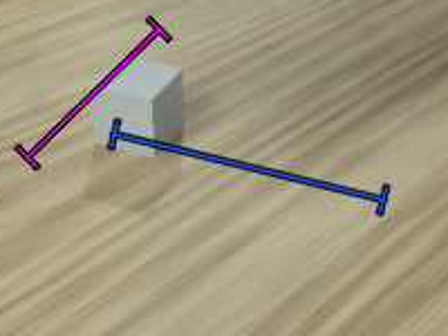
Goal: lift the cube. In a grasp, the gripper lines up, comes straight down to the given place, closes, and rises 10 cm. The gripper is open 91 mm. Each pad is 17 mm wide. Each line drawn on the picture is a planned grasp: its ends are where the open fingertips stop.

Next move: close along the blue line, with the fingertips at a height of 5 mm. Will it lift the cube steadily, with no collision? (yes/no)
no
